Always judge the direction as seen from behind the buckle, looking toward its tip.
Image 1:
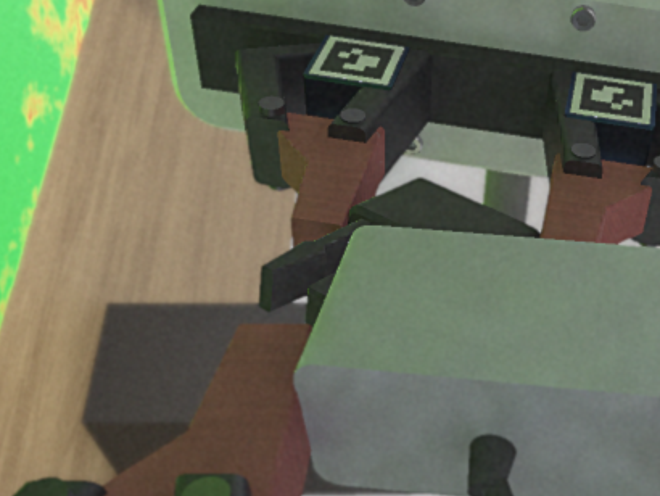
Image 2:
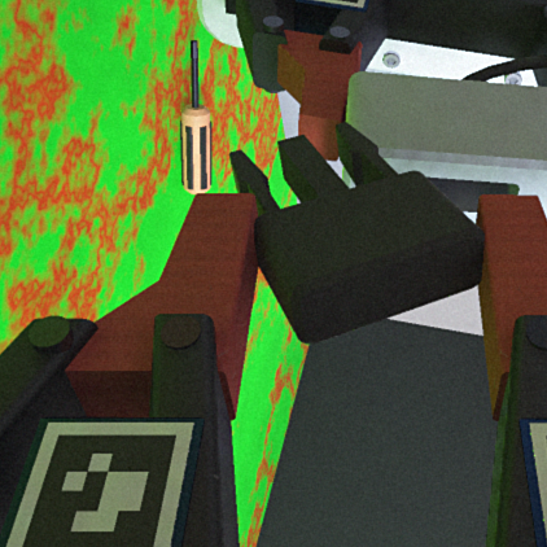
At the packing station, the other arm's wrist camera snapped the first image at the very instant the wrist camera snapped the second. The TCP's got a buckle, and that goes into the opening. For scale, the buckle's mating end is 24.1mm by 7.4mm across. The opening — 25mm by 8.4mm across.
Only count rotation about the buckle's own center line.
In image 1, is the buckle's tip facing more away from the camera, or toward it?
Toward

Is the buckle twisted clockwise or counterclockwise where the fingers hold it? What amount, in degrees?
Counterclockwise, 5.4°

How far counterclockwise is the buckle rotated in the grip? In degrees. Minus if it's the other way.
5.4
